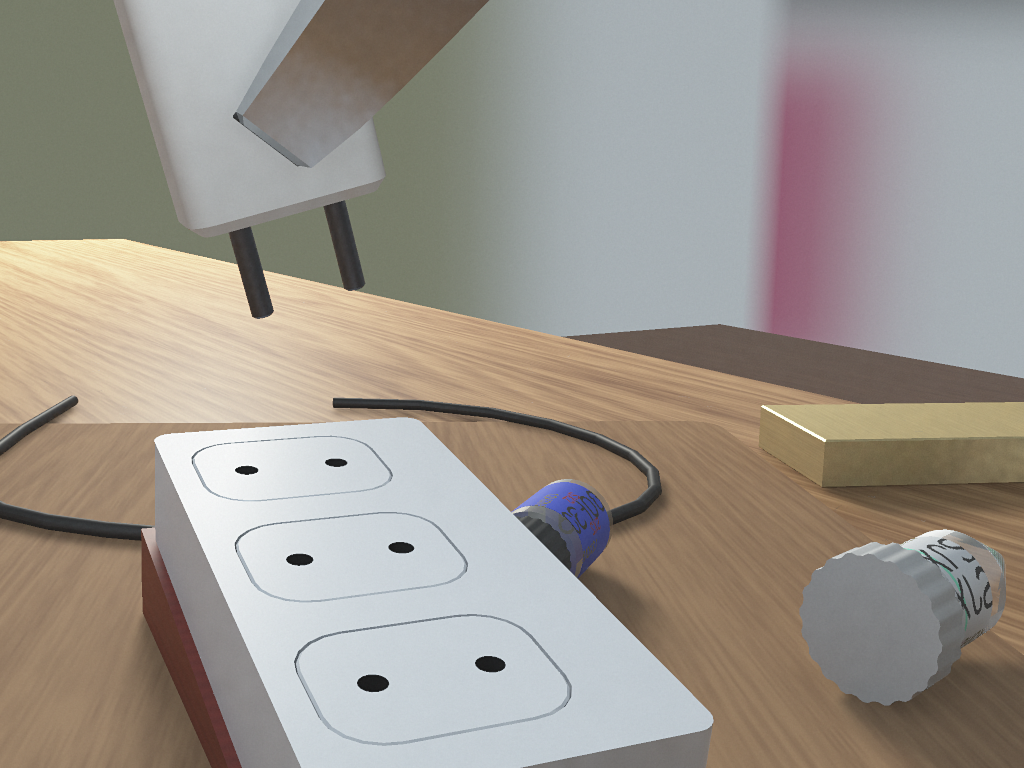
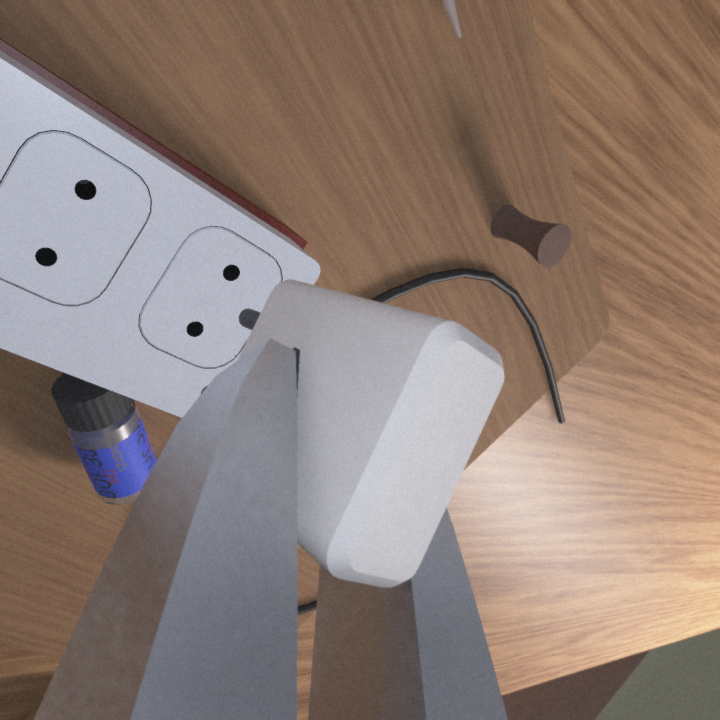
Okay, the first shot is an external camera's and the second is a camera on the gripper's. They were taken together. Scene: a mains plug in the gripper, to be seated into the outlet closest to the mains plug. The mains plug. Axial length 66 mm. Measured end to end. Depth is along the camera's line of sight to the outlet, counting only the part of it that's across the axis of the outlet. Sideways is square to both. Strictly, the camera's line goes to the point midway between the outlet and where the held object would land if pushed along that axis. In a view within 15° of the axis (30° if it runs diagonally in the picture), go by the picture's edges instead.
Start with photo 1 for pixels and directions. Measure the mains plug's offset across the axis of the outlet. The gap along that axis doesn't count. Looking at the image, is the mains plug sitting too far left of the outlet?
No

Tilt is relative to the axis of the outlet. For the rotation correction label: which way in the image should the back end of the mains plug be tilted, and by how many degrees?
Right, 16.0°

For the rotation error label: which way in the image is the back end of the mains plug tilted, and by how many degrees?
Left, 16.0°

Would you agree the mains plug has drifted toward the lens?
Yes

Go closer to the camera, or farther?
Farther.

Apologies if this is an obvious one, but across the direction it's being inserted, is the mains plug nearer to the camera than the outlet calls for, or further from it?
nearer
